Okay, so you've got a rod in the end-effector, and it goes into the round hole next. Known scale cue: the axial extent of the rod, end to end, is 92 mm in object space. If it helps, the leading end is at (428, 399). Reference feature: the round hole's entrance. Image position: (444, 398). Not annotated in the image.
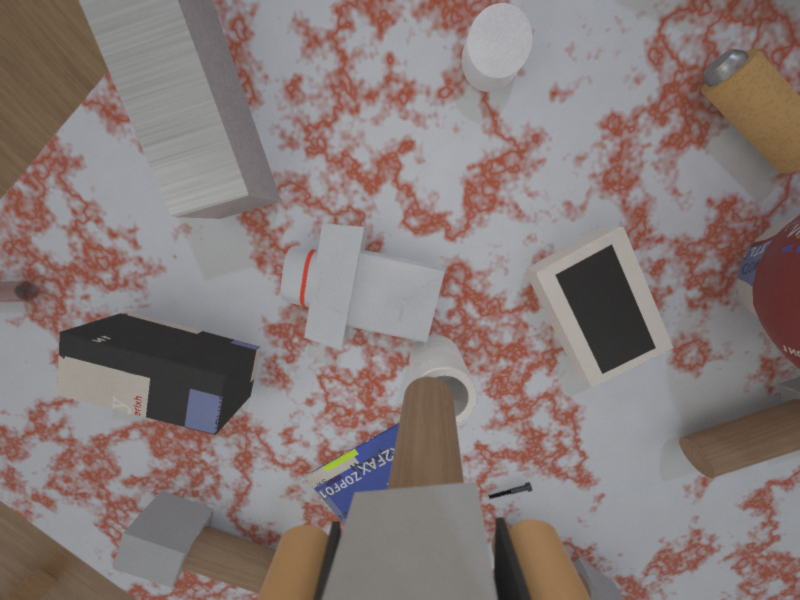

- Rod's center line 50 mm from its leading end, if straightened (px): (443, 507)
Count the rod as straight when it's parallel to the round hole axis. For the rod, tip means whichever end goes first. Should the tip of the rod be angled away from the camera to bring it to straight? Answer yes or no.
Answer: no
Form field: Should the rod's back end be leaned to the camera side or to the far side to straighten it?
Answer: The back end should be leaned 3° to the far side.
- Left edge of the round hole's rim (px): (419, 402)
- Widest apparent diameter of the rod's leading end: 50 px
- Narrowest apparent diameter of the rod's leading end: 44 px
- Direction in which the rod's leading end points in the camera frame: [0.10, -0.20, 0.97]
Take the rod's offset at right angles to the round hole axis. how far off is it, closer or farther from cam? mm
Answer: closer, 1.8 mm
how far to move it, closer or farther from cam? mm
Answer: farther, 1.8 mm
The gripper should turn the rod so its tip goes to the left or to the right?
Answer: So the tip goes to the left.
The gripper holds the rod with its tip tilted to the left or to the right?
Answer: The tip is tilted to the right.
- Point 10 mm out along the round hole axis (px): (447, 412)
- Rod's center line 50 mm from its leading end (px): (425, 502)
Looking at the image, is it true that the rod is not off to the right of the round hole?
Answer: Yes
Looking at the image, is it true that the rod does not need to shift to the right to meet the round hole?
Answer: No
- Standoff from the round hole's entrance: 0.20 cm
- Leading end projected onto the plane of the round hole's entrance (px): (428, 396)
